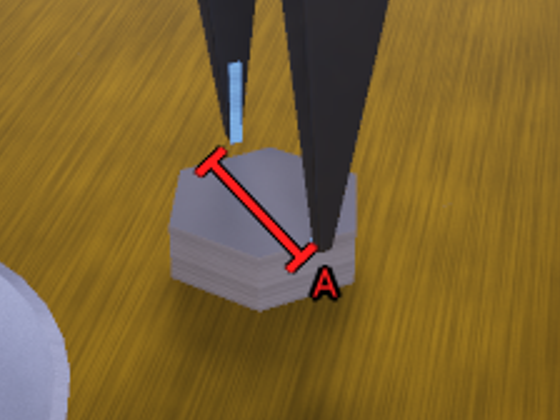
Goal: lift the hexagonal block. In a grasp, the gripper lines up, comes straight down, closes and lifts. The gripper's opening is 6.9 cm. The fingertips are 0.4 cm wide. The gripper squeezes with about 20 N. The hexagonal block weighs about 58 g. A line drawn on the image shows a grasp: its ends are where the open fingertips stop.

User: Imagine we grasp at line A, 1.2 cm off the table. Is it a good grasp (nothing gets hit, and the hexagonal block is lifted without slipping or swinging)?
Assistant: No
